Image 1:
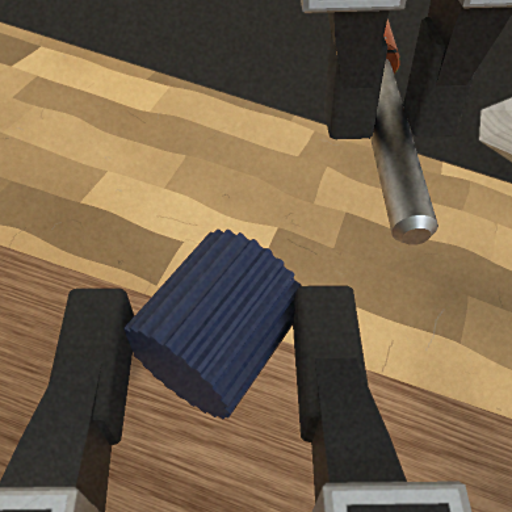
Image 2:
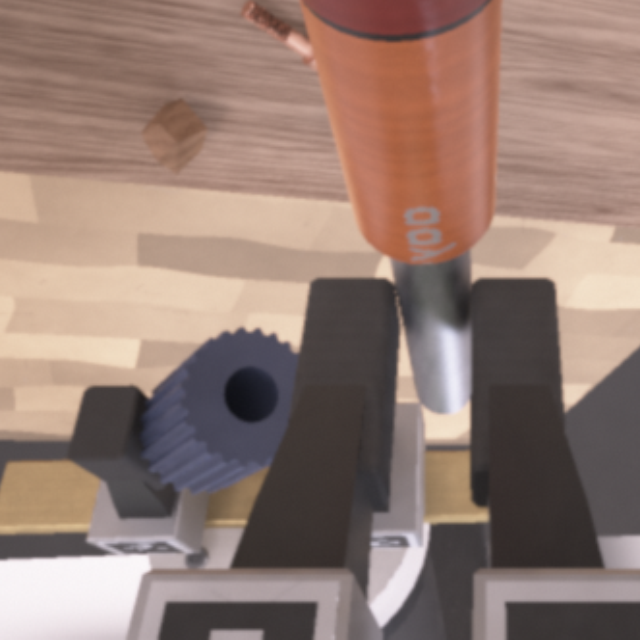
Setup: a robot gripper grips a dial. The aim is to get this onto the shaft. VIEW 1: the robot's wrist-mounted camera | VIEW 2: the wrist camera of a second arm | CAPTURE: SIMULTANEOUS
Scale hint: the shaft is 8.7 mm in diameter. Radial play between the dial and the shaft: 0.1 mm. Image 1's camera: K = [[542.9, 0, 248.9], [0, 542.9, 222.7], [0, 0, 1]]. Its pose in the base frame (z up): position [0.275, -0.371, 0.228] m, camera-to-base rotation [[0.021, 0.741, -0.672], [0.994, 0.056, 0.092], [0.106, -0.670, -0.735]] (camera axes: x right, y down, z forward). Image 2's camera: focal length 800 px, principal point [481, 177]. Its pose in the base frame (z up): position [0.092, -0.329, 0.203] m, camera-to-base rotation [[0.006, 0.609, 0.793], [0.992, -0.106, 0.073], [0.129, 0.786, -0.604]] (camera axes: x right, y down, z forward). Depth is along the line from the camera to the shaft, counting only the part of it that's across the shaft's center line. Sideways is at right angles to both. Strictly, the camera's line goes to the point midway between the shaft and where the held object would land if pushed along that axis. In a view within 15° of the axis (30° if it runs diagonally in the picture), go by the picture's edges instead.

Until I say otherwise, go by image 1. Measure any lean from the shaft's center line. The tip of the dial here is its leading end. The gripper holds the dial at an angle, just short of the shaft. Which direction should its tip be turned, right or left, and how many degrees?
Left, 34 degrees
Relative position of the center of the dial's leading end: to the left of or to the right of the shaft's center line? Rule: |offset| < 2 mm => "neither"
Left
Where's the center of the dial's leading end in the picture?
[253, 274]
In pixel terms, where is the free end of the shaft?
[416, 236]
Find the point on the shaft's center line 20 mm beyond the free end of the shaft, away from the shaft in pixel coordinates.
[441, 332]
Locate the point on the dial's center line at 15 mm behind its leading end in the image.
[204, 335]
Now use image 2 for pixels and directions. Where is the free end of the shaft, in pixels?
[444, 389]
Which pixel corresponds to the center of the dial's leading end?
[251, 394]
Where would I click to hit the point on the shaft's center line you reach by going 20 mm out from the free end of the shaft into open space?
[449, 428]
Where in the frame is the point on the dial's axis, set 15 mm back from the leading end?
[218, 417]
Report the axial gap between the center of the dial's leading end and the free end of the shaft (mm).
6.6
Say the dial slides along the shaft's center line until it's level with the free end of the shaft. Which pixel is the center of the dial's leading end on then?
[241, 380]
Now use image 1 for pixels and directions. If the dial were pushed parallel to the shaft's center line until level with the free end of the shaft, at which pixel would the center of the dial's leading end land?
[252, 245]
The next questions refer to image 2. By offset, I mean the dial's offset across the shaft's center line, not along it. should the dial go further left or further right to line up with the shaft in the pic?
further right
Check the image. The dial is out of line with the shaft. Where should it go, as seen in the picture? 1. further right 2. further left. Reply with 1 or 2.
1
